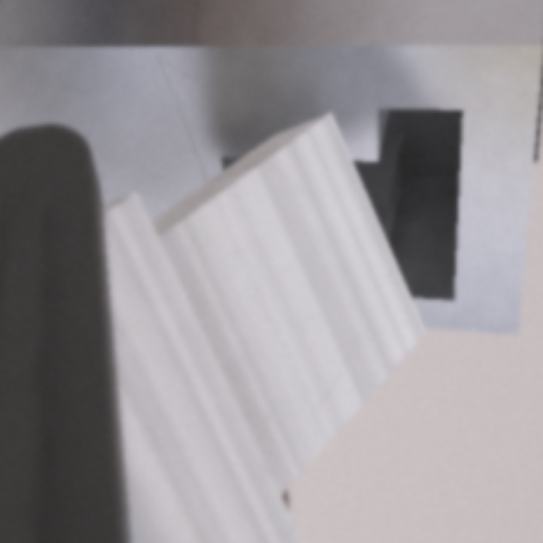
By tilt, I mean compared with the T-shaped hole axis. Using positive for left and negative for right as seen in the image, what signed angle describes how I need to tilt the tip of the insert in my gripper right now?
20°

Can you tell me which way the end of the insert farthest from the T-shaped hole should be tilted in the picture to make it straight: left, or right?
Right

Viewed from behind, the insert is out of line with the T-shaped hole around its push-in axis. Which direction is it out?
Counterclockwise

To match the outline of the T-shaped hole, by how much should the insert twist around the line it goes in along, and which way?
Clockwise, 28°.

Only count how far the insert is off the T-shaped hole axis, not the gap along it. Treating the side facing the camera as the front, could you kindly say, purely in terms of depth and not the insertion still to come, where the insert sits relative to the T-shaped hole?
In front of it

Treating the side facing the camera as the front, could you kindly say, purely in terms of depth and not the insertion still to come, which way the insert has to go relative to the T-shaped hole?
Toward the back

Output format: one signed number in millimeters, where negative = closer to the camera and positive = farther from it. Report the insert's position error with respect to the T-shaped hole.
-3.1

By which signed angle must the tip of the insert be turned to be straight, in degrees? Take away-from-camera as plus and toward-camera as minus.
-9°

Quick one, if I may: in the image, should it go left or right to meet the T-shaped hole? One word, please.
right

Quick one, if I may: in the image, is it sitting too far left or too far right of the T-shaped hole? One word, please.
left
